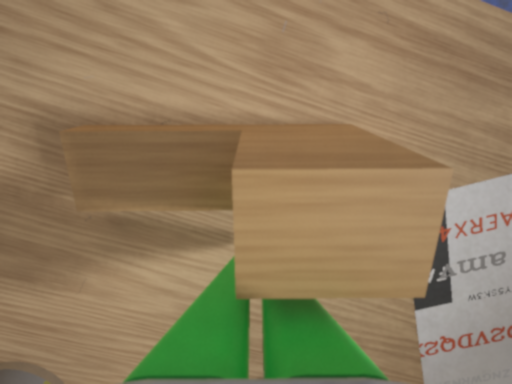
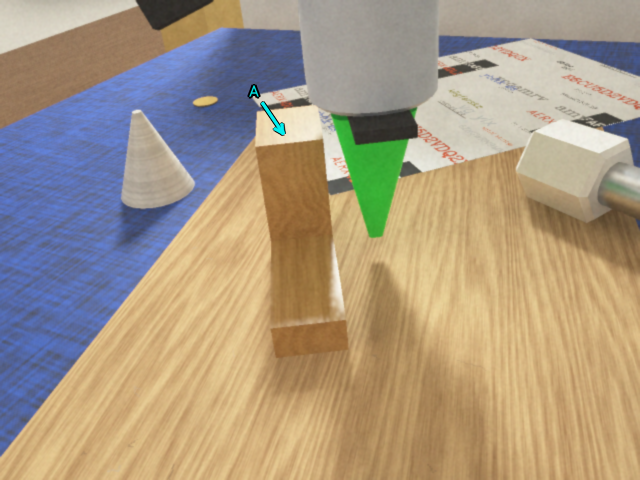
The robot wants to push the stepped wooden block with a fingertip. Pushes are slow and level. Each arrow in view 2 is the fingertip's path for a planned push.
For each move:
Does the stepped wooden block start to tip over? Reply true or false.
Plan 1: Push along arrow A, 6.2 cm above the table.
false
